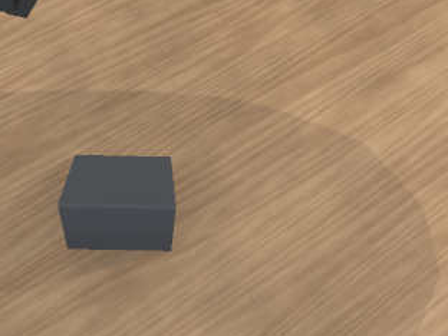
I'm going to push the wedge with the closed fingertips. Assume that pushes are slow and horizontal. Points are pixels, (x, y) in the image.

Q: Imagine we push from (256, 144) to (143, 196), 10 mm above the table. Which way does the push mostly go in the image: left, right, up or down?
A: left

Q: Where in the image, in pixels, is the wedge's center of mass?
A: (120, 201)

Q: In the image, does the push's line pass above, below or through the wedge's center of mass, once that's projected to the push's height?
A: Through it

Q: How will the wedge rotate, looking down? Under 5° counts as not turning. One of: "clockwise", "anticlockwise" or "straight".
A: straight
